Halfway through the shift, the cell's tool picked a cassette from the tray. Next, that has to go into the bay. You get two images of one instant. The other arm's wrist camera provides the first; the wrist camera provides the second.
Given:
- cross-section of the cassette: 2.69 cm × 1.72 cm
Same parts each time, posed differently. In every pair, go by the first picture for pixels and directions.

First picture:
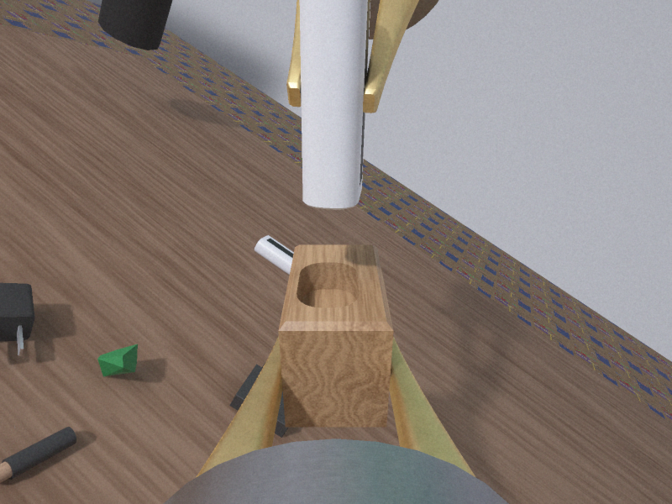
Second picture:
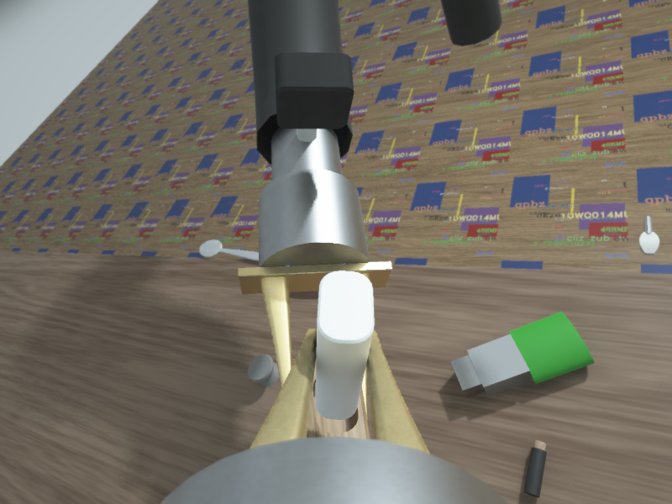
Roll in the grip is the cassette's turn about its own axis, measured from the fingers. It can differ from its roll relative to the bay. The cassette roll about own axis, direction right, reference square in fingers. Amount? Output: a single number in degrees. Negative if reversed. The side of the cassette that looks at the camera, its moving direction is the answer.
0
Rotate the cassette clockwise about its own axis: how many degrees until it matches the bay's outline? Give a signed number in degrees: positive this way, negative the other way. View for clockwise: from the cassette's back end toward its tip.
-8
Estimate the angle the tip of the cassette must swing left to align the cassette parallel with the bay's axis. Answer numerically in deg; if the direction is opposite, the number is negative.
-1
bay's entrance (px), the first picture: [328, 283]
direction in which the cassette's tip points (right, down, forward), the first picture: [-0.02, 0.90, 0.44]

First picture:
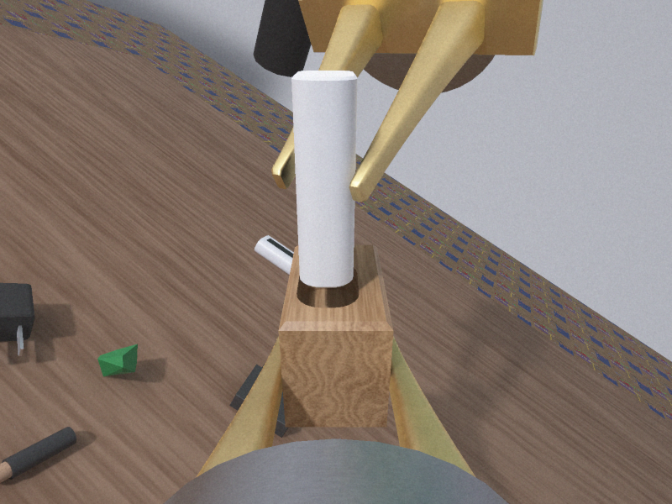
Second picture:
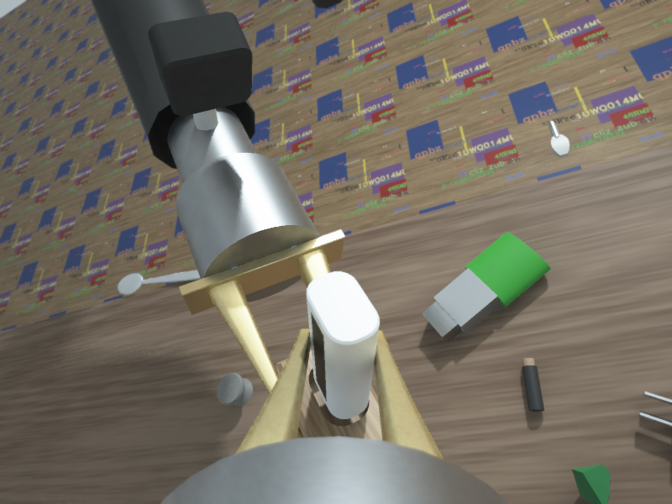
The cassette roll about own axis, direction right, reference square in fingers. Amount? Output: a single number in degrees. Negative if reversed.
27
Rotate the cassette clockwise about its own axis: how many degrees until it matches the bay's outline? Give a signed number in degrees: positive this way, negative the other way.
0
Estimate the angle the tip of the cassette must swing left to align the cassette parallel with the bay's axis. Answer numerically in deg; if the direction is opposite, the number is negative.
0
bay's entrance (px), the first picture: [328, 283]
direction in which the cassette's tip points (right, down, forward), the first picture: [0.00, 0.90, 0.44]

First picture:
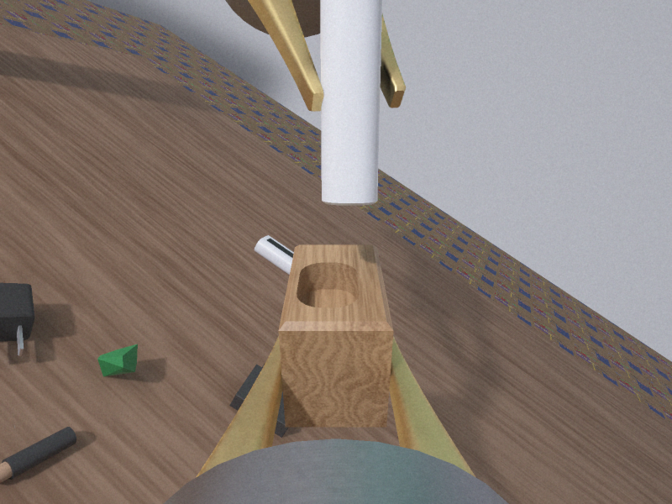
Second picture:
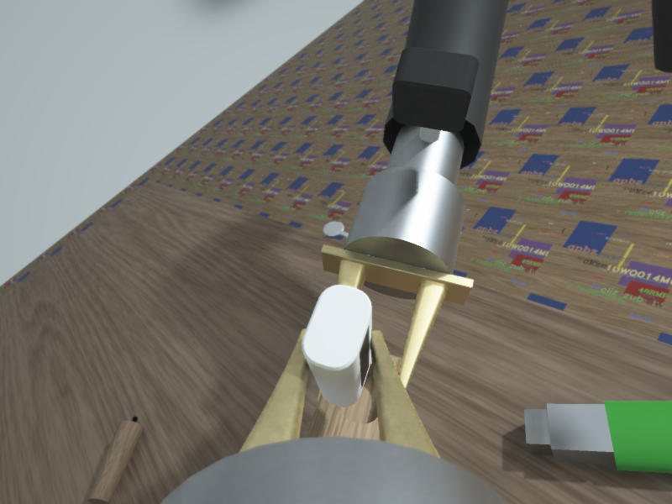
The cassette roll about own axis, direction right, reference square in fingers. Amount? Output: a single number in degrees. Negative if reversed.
-18
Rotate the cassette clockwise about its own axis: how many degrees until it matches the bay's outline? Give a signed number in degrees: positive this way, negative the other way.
-3
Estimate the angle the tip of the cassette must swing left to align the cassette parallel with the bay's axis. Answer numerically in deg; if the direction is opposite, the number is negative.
0
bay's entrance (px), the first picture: [328, 283]
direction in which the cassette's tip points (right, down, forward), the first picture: [0.00, 0.97, 0.24]

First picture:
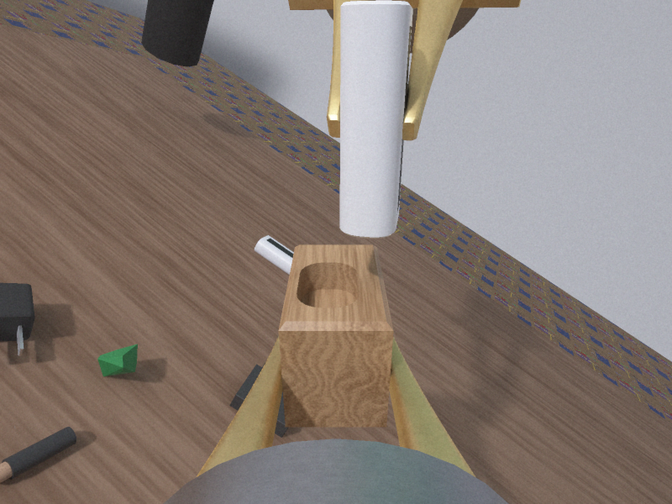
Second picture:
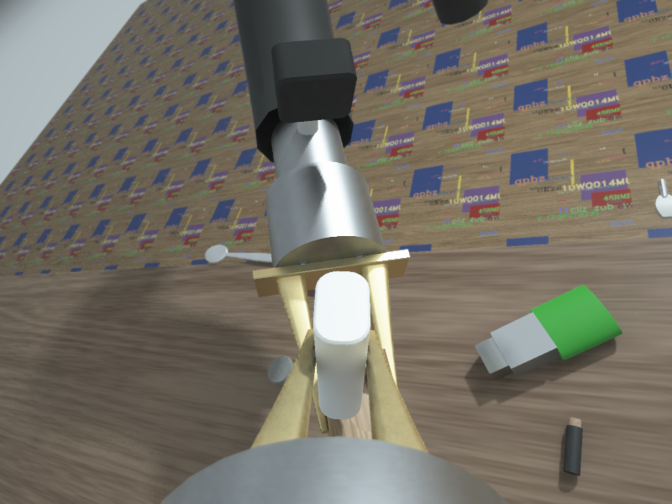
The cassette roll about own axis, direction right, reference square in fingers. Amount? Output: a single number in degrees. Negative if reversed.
0
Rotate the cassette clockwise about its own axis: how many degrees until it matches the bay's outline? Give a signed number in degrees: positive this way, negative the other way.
-11
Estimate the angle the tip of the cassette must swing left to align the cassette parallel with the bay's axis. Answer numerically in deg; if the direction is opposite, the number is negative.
0
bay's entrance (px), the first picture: [328, 283]
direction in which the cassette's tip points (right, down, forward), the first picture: [0.00, 0.90, 0.44]

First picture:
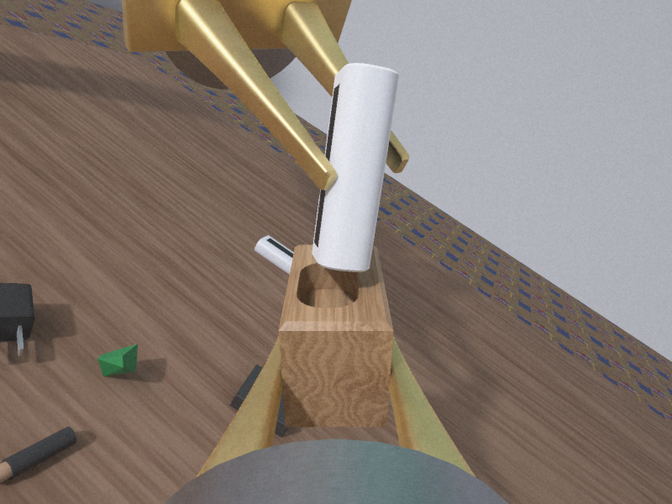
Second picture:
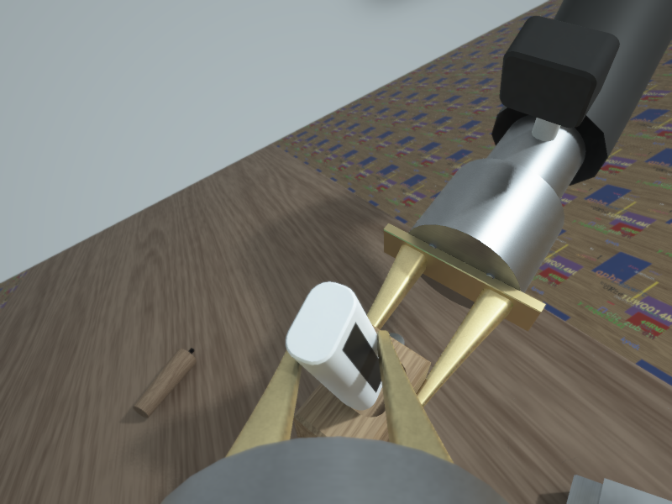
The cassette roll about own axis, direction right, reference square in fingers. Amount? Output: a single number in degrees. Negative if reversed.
-26
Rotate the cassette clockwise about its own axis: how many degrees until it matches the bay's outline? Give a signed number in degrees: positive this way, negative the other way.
9
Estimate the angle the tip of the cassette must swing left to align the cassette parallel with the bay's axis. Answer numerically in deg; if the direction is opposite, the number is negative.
-8
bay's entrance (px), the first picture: [328, 283]
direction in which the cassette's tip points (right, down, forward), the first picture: [-0.14, 0.97, 0.18]
